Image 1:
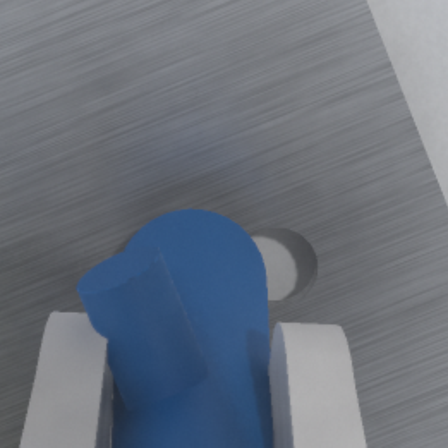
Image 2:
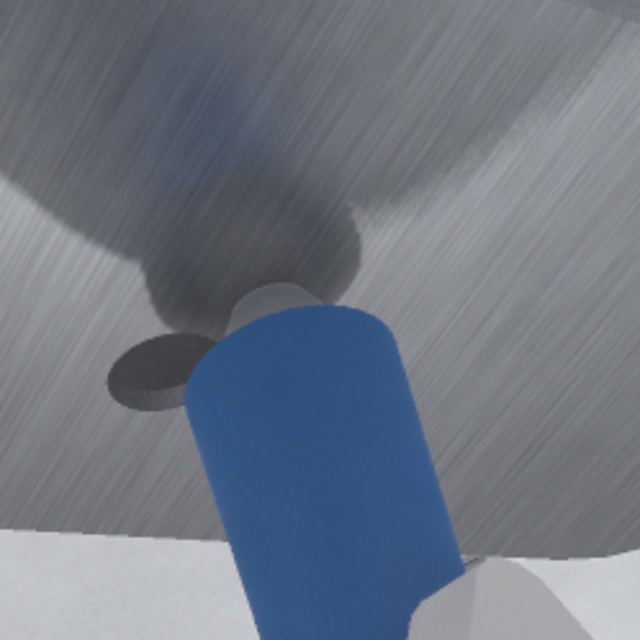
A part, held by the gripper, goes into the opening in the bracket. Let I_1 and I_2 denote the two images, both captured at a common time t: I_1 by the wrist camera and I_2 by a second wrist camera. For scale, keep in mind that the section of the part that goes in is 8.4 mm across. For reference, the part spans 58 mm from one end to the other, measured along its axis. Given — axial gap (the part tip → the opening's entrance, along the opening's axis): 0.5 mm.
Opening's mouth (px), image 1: (277, 267)
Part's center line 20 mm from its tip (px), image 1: (191, 335)
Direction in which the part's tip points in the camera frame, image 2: [-0.31, -0.65, 0.70]
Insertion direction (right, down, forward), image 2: [-0.31, -0.65, 0.70]
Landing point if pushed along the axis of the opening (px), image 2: (269, 306)
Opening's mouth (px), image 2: (167, 372)
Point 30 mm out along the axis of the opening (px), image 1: (305, 394)

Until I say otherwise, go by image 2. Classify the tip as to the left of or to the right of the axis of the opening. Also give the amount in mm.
9.1 mm right

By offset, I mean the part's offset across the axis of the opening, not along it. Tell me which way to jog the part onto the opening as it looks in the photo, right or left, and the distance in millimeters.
Left, 9.1 millimeters
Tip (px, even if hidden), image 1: (191, 260)

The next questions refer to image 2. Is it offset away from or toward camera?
Toward

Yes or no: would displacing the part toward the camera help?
No
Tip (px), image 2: (271, 311)

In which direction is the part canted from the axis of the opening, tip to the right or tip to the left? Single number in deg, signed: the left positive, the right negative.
0
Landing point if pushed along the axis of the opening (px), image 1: (191, 258)
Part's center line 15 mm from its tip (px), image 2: (320, 467)

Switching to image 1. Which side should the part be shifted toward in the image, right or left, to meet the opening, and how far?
Right, 9.8 mm

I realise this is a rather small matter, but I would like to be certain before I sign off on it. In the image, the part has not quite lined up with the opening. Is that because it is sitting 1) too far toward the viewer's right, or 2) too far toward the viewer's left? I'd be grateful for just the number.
2
